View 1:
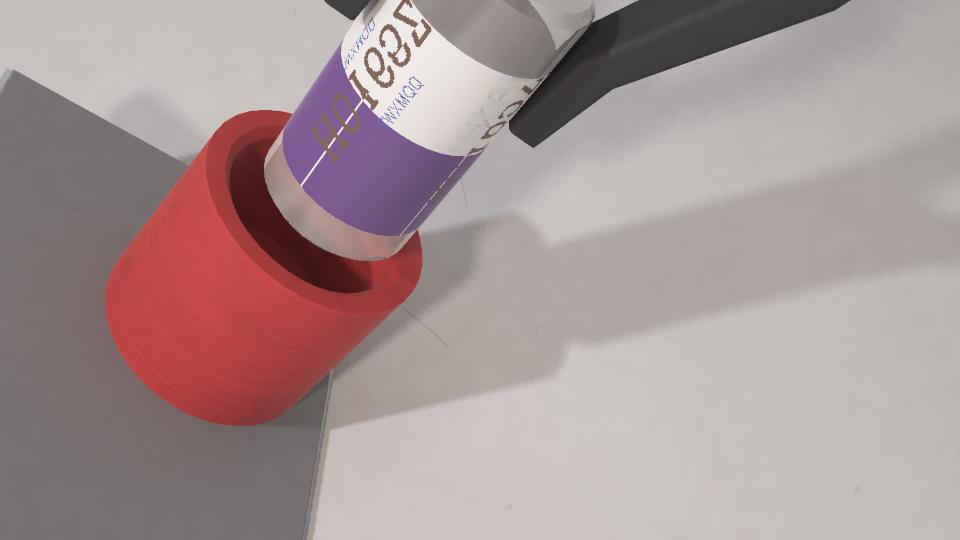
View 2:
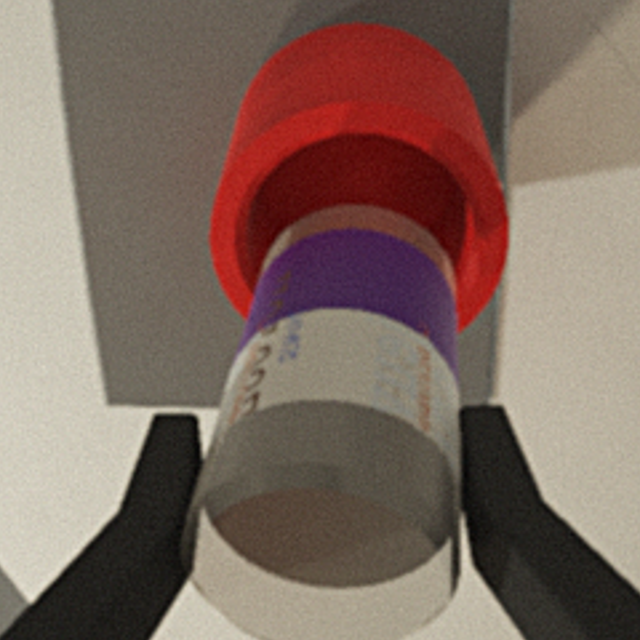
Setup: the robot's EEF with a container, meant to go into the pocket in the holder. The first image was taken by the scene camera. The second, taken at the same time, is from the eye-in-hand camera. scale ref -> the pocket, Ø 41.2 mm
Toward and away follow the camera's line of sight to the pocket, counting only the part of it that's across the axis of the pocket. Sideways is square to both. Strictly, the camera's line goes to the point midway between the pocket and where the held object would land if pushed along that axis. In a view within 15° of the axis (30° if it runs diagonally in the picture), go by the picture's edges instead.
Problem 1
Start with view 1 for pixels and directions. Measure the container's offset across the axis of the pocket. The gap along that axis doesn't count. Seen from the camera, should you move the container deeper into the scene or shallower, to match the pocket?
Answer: Deeper
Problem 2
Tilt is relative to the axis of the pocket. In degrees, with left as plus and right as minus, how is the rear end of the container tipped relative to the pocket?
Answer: +4.0°
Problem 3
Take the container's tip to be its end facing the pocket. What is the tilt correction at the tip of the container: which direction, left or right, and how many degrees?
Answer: Left, 4.0°
